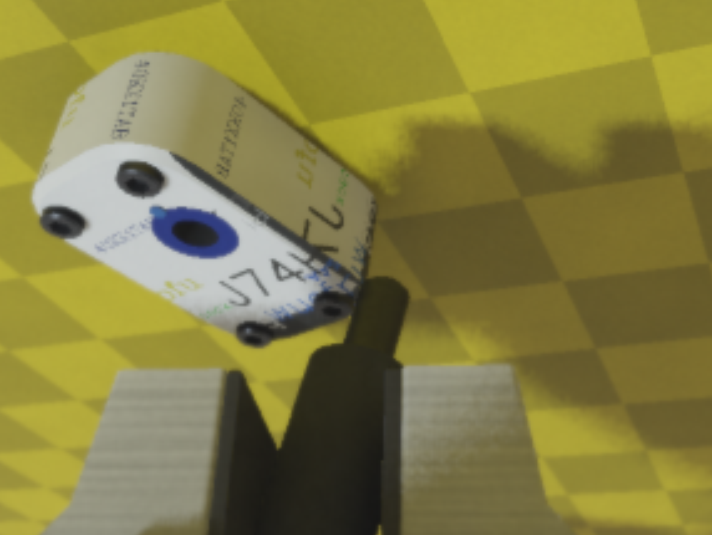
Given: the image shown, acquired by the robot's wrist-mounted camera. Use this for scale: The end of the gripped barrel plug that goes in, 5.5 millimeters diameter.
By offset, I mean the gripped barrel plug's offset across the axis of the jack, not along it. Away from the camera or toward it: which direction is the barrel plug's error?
Toward the camera.
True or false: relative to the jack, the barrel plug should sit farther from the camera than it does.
True
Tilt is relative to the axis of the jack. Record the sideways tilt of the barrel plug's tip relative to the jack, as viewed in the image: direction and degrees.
Right, 7.6°
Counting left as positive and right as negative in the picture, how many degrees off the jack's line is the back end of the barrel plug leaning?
7.6°
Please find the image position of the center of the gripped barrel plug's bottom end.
(387, 286)
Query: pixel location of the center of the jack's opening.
(195, 233)
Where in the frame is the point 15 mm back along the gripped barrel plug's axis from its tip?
(351, 408)
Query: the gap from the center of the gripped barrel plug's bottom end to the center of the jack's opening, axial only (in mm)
10.6
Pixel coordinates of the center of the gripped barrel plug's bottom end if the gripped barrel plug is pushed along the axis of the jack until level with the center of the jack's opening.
(397, 207)
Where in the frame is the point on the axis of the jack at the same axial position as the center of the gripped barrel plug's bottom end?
(175, 308)
